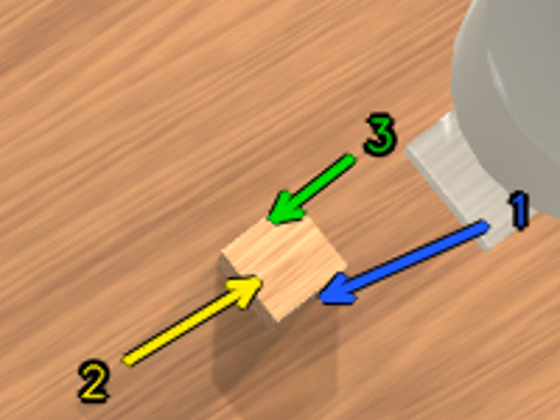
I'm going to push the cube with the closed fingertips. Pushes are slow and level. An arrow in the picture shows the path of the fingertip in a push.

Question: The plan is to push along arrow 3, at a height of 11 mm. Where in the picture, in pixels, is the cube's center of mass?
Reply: (281, 264)

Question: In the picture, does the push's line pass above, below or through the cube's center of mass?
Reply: Above it

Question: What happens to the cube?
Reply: It slides, and turns counterclockwise by about 15° (seen from above).
